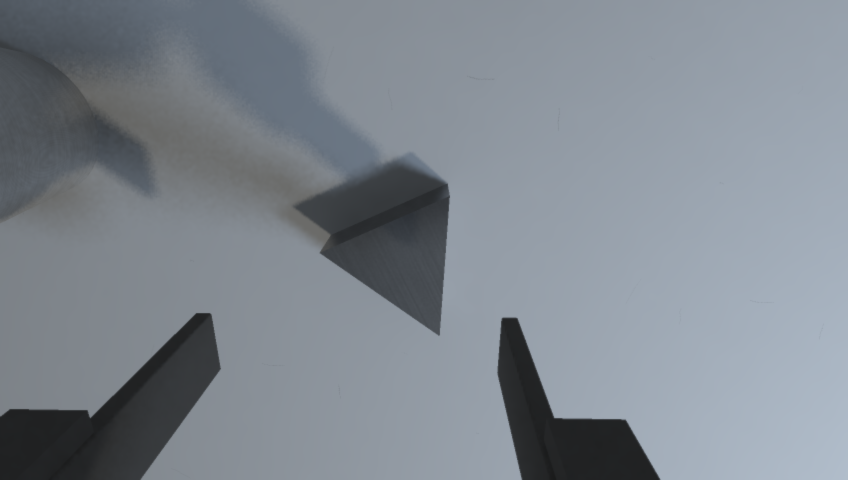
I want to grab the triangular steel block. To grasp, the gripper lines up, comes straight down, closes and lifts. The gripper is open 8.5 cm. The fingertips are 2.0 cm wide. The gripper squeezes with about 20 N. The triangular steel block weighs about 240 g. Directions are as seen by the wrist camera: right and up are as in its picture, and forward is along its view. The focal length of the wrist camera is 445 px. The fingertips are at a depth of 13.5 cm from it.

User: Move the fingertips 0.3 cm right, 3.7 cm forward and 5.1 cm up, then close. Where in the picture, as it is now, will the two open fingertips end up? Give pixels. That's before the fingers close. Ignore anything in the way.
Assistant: (270, 186) and (489, 189)

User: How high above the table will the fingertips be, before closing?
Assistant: 1.1 cm

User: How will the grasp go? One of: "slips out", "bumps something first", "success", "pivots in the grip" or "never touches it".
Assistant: slips out
